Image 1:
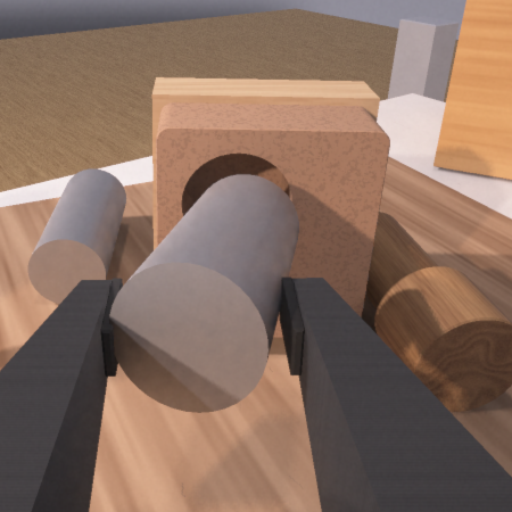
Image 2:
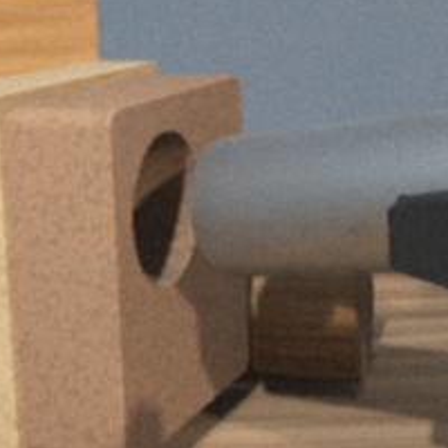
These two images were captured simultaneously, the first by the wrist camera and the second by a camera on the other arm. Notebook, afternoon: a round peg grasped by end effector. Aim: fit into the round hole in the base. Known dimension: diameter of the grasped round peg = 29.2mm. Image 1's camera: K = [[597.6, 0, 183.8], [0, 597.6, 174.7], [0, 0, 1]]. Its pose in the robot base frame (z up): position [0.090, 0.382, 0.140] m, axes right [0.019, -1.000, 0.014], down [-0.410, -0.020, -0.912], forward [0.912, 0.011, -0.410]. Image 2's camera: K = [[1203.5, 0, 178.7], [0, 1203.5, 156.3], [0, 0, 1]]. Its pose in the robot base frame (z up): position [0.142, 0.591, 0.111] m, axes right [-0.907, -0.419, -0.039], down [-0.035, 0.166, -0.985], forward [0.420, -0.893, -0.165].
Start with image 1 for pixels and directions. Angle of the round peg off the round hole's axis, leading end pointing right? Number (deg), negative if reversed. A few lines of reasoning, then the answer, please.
Leading end at (245, 225)
50 mm back along its center line: (203, 305)
If it were straight, that would be at (264, 347)
The difference has a component of 53.8 px left
At about 5.02 px/mm, that's 53.8 / 5.02 = 10.7 mm
Its rear end leans asin(10.7 / 50) = 12° that way, so its leading end points right
Answer: 12
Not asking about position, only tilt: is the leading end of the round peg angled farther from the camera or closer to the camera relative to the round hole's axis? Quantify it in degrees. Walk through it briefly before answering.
Leading end at (245, 225)
50 mm back along its center line: (203, 305)
If it were straight, that would be at (264, 347)
The difference has a component of 41.6 px closer to the camera
At about 4.06 px/mm, that's 41.6 / 4.06 = 10.2 mm
Its rear end leans asin(10.2 / 50) = 12° that way, so its leading end points farther from the camera
Answer: 12 degrees farther
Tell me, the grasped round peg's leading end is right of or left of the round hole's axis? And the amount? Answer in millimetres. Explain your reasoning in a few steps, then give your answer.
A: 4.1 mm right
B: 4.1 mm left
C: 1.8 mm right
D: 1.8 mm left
Leading end at (245, 225), round hole at (236, 204)
Gap along the axis ≈ 14.6 mm
Pushed straight in, it lands at (242, 201)
Its miss has a component of 5.9 px right
Scale that way ≈ 3.35 px/mm
Offset = 5.9 / 3.35 = 1.8 mm
Answer: C
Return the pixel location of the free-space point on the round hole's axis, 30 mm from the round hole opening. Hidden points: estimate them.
(243, 258)
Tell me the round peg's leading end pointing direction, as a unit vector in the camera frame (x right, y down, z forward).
[0.26, -0.24, 0.94]
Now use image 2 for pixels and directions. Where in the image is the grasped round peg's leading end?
(234, 206)
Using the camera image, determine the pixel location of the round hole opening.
(168, 208)
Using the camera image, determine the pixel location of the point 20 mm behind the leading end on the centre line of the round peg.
(315, 200)
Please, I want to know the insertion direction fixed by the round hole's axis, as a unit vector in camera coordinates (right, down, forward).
[-0.91, -0.03, 0.42]
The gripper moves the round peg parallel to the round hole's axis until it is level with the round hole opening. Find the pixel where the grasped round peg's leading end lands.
(171, 203)
